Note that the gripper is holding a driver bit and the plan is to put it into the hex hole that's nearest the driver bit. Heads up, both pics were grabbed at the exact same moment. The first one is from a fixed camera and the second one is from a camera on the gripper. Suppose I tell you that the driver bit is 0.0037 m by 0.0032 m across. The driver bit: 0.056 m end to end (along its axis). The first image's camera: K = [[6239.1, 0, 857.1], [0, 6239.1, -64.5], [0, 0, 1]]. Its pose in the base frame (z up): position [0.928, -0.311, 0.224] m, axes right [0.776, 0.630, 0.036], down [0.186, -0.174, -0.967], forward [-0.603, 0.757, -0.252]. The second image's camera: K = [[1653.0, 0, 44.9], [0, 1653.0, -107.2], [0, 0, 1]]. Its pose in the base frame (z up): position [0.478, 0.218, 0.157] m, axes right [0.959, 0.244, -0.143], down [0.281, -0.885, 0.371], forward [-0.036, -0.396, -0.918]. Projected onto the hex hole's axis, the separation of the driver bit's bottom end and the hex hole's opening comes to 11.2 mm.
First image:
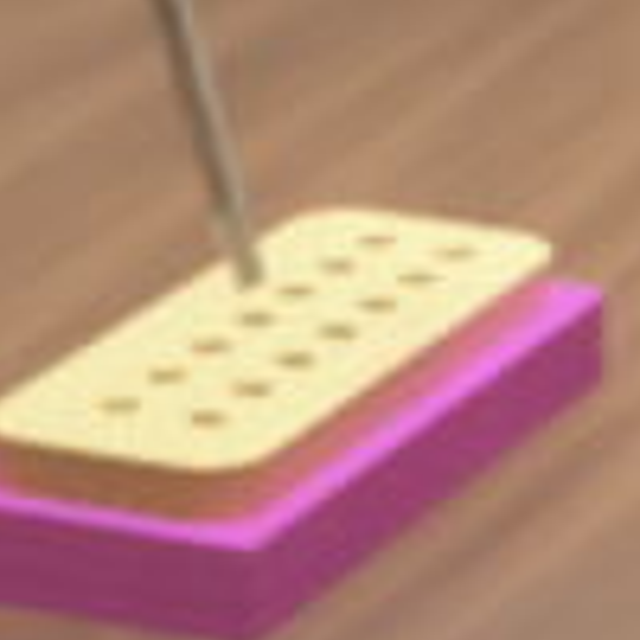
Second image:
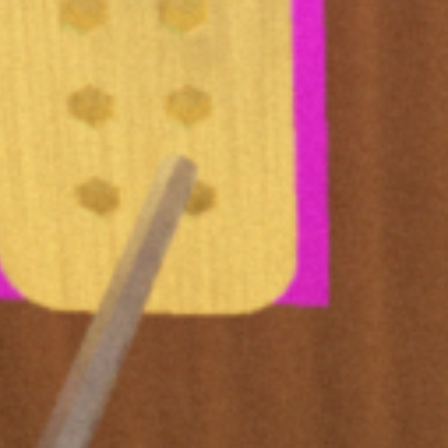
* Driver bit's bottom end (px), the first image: [251, 287]
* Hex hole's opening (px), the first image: [250, 388]
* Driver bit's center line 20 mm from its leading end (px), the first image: [201, 113]
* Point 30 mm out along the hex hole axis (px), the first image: [253, 114]
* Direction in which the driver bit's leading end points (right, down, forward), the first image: [0.23, 0.92, 0.33]
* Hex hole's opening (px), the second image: [188, 108]
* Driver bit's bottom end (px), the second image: [180, 166]
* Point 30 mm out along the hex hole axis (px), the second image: [165, 284]
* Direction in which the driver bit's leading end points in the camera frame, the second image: [0.34, -0.52, 0.79]
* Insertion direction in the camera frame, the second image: [0.14, -0.37, 0.92]
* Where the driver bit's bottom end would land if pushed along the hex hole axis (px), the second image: [188, 108]
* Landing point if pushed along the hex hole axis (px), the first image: [250, 388]
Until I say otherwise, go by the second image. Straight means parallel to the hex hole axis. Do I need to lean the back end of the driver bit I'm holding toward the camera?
Yes.
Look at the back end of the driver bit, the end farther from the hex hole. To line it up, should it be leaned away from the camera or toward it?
Toward it
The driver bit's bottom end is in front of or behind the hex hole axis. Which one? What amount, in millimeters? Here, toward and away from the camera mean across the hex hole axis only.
0 mm
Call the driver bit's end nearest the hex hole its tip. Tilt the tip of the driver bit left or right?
Left
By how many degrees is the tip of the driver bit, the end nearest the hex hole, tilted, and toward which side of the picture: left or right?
10.7° to the right
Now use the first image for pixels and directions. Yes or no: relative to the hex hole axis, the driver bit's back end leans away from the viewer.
No
